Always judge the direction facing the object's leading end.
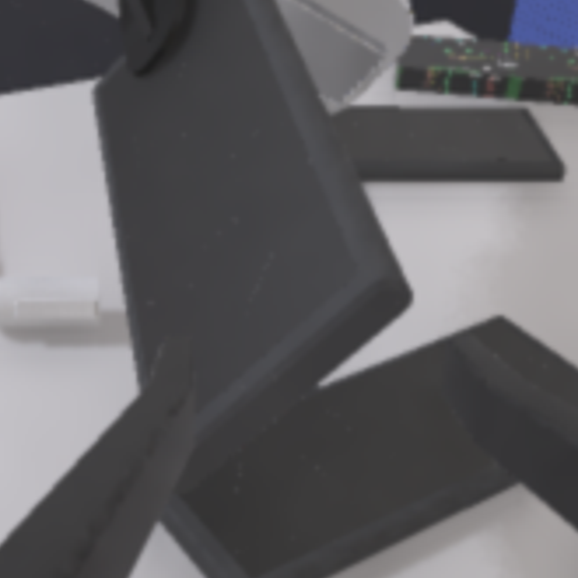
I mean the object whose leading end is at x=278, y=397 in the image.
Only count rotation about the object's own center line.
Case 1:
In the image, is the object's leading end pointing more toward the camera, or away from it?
toward
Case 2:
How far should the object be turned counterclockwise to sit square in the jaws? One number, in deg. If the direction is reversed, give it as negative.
8.9
